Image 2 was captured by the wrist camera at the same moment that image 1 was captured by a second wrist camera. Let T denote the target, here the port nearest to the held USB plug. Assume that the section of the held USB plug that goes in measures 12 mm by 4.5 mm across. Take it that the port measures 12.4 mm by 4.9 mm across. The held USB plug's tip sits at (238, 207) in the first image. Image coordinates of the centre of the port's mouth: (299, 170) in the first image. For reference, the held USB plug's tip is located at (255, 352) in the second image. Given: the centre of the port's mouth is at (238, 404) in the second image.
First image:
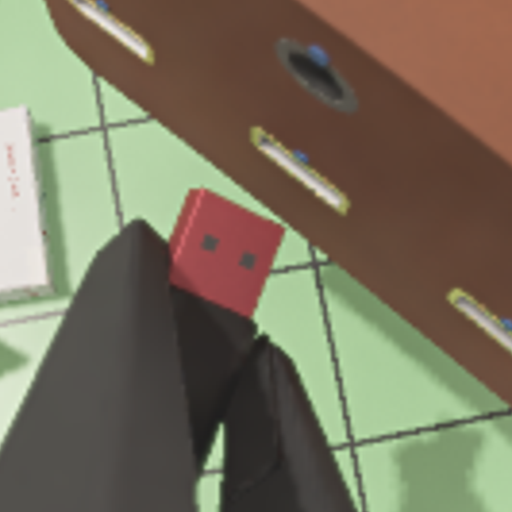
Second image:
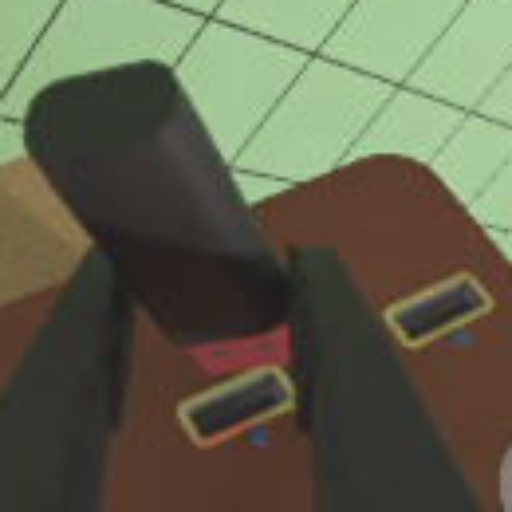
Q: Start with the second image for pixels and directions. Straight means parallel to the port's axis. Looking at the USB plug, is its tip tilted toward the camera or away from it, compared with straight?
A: away
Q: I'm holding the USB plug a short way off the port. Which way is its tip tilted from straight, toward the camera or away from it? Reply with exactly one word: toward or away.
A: away
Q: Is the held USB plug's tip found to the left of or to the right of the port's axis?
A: right
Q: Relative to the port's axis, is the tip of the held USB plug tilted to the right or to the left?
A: right
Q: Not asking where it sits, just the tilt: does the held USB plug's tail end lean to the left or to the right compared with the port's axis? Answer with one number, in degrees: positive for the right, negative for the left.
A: -18
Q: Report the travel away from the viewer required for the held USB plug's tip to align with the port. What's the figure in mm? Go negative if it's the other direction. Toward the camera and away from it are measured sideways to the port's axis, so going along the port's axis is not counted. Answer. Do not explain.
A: -3
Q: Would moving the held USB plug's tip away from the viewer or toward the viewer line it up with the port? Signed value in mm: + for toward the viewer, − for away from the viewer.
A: 3
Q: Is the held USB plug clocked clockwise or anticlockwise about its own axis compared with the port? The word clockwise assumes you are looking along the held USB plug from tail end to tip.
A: clockwise
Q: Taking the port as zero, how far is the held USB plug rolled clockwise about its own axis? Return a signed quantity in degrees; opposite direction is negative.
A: 29
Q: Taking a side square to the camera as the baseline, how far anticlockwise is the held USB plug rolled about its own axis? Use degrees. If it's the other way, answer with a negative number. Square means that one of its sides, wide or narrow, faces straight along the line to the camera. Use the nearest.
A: -28
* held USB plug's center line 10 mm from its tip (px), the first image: (208, 285)
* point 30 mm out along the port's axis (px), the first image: (134, 363)
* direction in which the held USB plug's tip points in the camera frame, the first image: [0.36, -0.93, 0.09]
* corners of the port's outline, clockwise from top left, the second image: (184, 409), (272, 369), (291, 399), (202, 440)
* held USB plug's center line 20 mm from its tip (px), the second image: (203, 271)
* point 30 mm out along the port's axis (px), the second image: (245, 258)
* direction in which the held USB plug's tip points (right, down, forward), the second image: [0.34, 0.52, 0.78]
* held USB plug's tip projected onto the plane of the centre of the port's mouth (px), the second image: (252, 386)
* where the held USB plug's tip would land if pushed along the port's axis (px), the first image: (280, 159)
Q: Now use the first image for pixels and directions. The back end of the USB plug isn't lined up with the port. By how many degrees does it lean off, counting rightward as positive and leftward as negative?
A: +19°
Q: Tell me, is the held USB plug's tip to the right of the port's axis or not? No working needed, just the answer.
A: no
